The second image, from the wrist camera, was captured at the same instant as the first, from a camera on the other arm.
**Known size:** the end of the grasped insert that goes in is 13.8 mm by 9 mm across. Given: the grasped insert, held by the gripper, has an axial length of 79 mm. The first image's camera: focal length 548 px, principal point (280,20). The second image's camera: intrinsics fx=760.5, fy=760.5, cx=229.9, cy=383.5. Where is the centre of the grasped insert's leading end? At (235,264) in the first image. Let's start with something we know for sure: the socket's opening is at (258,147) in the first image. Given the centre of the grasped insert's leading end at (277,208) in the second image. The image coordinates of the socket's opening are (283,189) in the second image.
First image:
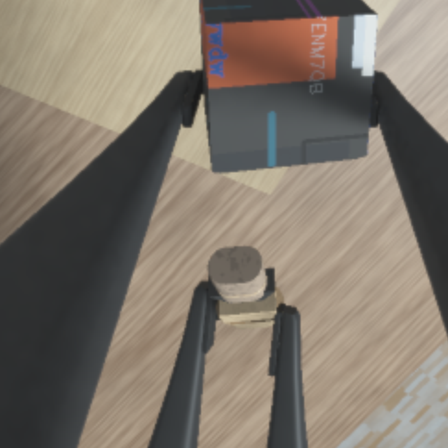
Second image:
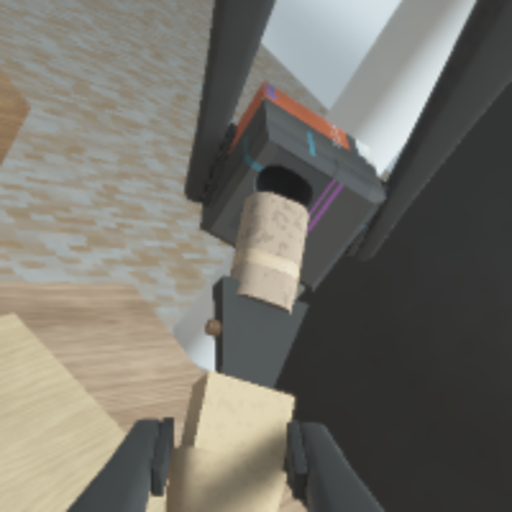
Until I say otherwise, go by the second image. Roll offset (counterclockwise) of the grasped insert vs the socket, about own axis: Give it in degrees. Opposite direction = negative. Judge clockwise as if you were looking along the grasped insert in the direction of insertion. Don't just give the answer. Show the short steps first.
Across its tip, its midline runs from (248,197) to (304,218)
Matched to the socket, that would run from (250,195) to (303,220)
So it's rolled about 6° counterclockwise
Answer: 6

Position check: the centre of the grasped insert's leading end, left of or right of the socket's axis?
left

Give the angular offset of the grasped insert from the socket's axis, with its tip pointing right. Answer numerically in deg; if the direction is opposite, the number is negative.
13

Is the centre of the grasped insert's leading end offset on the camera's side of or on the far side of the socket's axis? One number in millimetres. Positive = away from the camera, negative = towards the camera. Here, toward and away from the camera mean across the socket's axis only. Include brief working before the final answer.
The second image: tip at (277,208), socket at (283,189)
The first image: tip at (235,264), socket at (258,147)
Let g be the gap along the axis, d the offset away from the second image's camera, and s the offset to the right in the second image
s ≈ -1.8 mm
In the second image it looks 3.6 mm out along the axis: 0.4 g + 0.92 d + 0.01 s = 3.6
In the first image it looks 28.0 mm out along the axis: 0.84 g - 0.48 d + 0.27 s = 28.0
Solving: g = 29.0 mm, d = -8.7 mm
Answer: -8.7

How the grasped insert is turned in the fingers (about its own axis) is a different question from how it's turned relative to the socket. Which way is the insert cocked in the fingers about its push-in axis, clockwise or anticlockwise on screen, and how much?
clockwise, 21°

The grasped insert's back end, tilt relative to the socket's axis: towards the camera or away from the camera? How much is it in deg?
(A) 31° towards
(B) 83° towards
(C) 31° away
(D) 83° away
C
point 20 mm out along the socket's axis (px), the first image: (258,215)
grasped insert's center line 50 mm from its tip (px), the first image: (249,301)
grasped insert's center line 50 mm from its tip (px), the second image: (234,437)
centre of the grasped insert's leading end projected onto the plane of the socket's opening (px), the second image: (273,155)
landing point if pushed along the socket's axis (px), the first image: (232,164)

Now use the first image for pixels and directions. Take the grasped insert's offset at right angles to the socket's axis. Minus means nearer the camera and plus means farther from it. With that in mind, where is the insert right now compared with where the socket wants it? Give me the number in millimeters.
-6.6 mm
